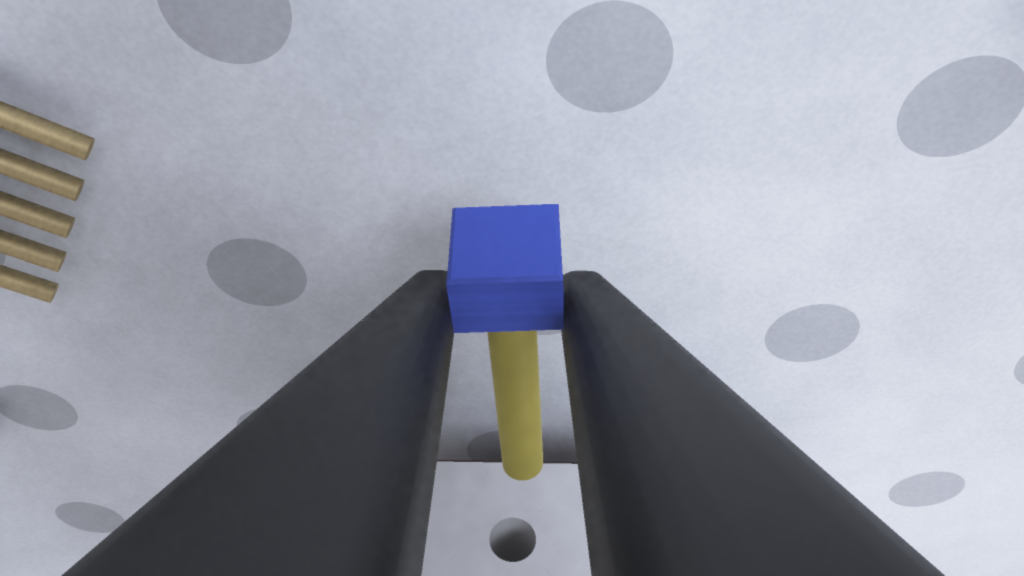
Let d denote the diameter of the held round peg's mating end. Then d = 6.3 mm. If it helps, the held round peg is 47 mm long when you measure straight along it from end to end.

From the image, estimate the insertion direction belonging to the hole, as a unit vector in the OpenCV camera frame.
[-0.01, 0.68, 0.74]

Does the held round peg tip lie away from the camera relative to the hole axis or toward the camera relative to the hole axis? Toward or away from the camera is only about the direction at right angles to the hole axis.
Away

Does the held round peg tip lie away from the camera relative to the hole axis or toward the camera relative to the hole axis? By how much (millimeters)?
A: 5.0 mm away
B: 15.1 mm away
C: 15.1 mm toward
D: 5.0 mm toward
A

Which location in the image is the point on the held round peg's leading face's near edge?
[522, 480]

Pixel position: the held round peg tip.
[522, 462]

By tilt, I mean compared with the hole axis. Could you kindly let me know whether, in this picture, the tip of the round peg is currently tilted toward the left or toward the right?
The tip is tilted toward the right.

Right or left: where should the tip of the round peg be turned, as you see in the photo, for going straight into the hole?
left

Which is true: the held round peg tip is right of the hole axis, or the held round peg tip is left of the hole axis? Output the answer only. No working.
Right

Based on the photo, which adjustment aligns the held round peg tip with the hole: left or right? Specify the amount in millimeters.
Left, 1.3 mm

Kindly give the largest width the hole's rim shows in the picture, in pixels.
47 px

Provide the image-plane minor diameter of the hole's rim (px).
44 px

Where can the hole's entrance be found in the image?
[512, 539]

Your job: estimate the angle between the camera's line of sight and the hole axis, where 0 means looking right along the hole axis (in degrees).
25.4°

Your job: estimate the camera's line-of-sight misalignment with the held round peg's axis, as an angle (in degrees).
31.3°

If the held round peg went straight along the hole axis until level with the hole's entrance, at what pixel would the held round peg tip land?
[521, 511]

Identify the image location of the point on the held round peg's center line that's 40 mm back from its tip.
[508, 282]

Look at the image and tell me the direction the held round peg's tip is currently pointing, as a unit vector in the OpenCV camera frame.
[0.05, 0.69, 0.73]

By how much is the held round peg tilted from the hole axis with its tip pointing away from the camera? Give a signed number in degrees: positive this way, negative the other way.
-0.7

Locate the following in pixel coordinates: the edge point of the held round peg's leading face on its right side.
[543, 462]
